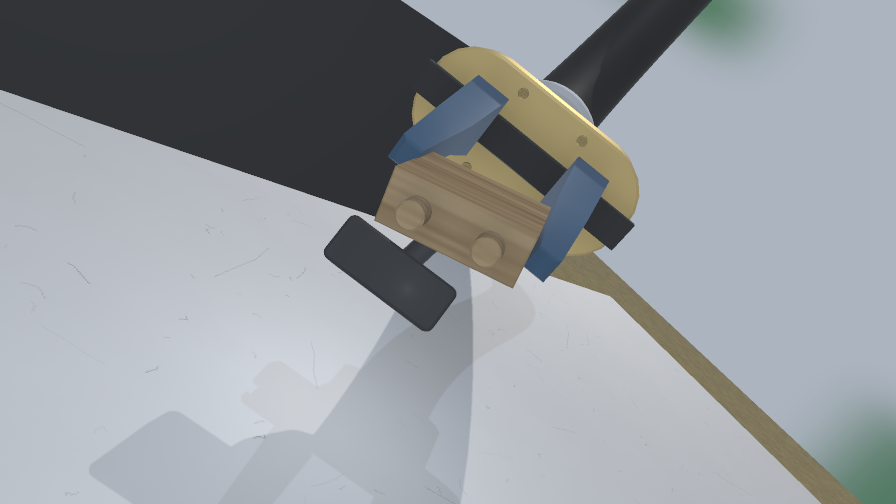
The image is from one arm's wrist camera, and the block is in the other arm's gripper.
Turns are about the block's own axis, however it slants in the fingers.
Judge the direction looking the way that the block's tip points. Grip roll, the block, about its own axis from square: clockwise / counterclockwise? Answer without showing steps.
Clockwise
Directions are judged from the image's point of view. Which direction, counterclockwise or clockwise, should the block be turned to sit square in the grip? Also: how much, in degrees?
Clockwise, 14.2°
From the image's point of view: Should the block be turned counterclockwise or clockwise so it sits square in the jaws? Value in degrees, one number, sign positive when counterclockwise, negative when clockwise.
-14.2
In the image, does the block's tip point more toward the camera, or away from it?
Toward
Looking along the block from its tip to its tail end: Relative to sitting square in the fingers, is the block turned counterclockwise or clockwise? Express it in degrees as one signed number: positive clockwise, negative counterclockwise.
-14.2
